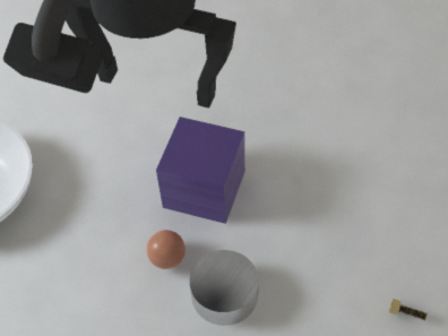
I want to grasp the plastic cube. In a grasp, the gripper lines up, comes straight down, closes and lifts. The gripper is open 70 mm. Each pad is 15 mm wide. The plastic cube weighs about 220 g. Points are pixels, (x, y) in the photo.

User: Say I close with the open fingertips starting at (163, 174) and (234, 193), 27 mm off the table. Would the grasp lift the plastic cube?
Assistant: Yes
